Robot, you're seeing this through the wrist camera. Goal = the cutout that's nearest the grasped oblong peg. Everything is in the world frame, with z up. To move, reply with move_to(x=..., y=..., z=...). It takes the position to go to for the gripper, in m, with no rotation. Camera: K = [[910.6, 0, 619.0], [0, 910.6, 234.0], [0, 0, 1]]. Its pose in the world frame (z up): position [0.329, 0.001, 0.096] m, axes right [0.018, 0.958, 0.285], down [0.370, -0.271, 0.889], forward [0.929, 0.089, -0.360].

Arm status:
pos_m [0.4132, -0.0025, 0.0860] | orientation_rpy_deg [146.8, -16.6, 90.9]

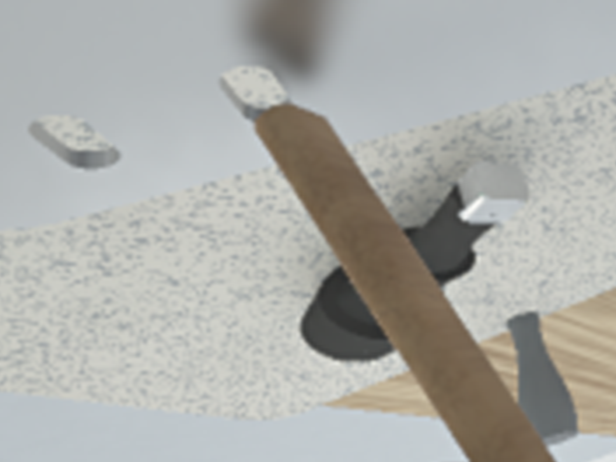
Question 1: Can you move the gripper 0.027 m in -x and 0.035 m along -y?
move_to(x=0.3862, y=-0.0375, z=0.0860)
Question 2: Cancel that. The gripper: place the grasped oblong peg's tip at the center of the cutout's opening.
move_to(x=0.4133, y=-0.0053, z=0.0818)
